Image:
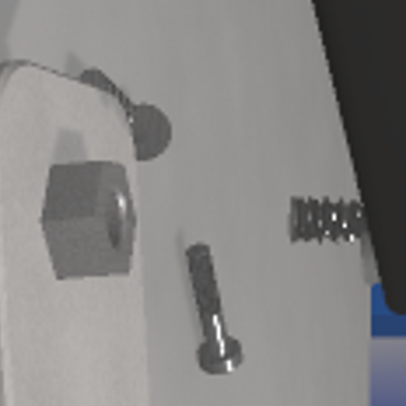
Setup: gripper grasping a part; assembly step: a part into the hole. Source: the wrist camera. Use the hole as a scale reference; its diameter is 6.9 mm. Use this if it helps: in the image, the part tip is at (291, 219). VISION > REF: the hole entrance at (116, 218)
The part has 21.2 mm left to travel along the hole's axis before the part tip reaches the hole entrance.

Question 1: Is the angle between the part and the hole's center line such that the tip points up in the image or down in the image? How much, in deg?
4° up
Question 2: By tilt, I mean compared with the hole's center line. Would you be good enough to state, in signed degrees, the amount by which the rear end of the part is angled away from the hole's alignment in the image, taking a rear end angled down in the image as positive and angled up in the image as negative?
+4°
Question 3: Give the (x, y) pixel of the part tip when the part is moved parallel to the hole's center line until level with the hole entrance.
(121, 230)
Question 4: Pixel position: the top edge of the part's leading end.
(291, 195)
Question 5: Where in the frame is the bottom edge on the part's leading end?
(290, 243)
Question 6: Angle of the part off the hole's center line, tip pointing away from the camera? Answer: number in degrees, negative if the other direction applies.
-6
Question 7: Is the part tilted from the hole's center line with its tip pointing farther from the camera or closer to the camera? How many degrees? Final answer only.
6° closer
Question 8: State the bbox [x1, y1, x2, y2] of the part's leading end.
[289, 195, 293, 243]
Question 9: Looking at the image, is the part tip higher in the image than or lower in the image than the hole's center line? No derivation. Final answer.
Lower
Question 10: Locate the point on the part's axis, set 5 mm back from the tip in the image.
(333, 220)
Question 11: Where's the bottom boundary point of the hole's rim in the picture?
(118, 246)
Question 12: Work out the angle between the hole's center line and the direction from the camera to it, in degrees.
71
